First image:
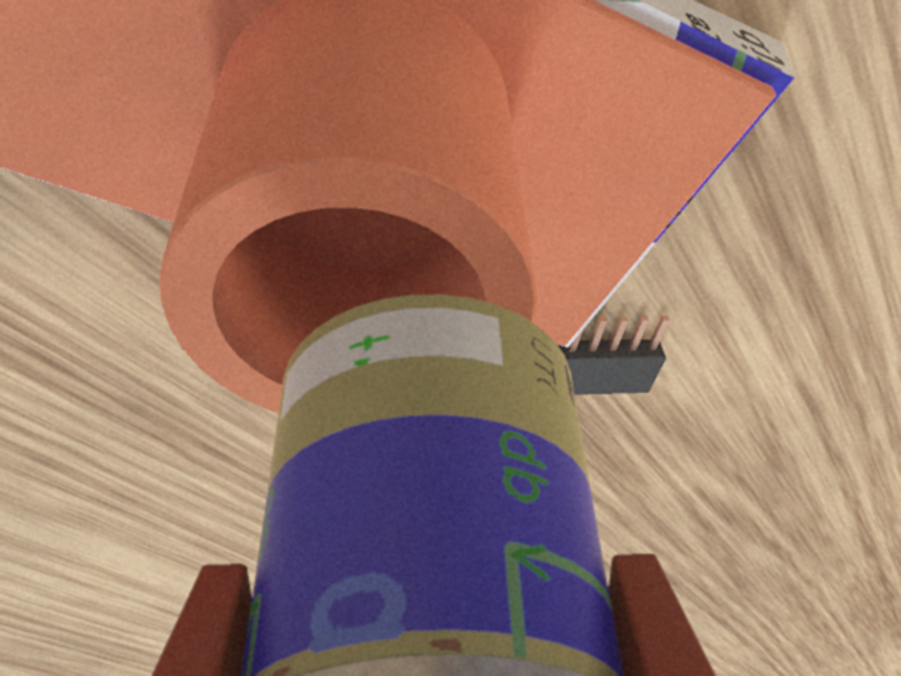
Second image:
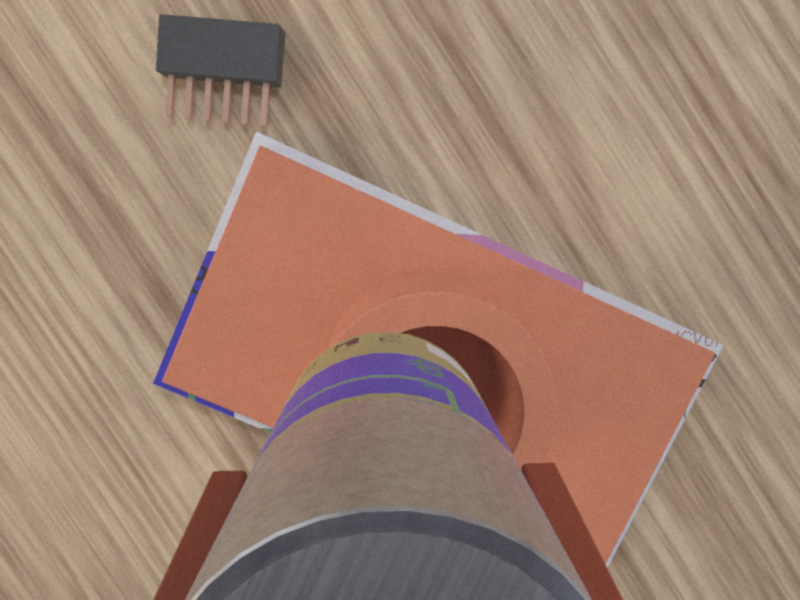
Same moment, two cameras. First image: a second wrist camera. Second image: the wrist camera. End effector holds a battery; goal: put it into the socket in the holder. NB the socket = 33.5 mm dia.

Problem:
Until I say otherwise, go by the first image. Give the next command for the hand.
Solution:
Move the battery 9 mm to the left and 1 mm toward the viewer. Then slide it straight in.
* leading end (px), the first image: (428, 395)
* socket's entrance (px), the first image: (351, 315)
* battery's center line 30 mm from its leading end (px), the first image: (432, 654)
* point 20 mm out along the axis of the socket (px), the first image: (341, 449)
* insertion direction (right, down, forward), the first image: [-0.03, -0.73, 0.68]
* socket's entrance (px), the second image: (434, 414)
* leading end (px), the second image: (384, 429)
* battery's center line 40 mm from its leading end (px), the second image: (386, 565)
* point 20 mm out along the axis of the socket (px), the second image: (445, 456)
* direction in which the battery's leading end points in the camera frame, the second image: [-0.03, -0.13, 0.99]
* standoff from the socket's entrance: 12 mm
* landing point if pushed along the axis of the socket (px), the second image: (384, 408)
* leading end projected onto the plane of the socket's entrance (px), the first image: (426, 323)
